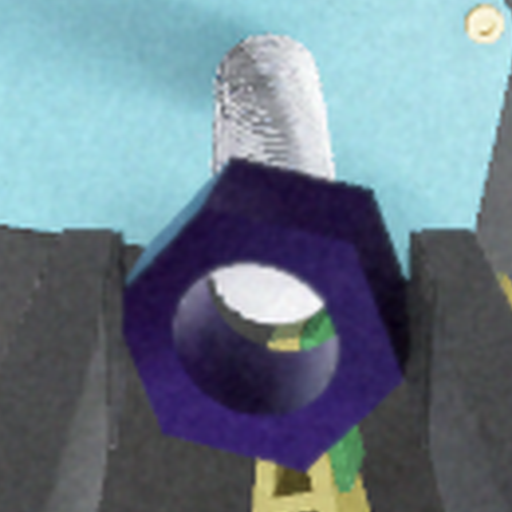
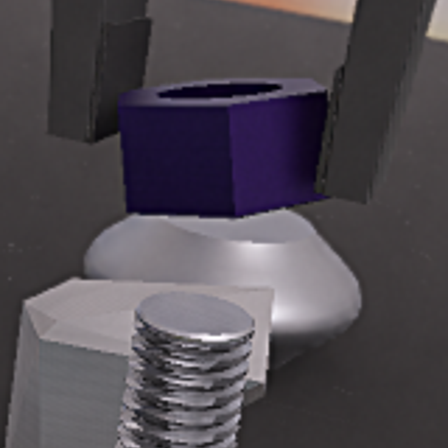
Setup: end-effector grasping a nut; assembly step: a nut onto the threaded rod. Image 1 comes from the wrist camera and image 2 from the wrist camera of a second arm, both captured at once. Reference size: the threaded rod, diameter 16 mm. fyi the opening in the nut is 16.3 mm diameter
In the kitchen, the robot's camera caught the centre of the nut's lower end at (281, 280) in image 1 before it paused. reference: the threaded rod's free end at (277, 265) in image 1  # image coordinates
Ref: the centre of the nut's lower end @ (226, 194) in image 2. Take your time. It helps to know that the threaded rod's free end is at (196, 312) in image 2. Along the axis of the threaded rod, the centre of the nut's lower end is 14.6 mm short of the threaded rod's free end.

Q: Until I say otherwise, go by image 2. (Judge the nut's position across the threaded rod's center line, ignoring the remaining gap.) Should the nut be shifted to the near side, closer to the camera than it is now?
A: Yes
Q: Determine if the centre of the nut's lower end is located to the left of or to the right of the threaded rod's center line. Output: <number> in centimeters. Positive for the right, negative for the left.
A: 0.1
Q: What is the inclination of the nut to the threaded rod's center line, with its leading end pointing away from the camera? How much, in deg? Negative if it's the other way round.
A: -3
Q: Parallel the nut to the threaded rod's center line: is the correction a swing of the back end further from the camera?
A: no
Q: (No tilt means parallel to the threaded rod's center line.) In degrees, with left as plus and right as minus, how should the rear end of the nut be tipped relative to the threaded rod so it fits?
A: -12°
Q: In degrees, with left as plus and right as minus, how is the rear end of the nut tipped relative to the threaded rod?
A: +12°
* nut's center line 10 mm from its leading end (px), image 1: (262, 324)
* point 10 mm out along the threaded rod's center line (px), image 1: (279, 305)
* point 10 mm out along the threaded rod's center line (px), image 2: (207, 238)
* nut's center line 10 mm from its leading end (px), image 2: (221, 118)
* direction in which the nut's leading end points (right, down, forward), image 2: [0.06, 0.99, 0.16]
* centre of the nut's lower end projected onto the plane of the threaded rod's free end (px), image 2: (209, 300)
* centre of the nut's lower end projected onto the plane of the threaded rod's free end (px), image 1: (278, 223)
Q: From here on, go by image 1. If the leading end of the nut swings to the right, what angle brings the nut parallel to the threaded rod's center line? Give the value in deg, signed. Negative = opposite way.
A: -13
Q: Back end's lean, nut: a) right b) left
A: b
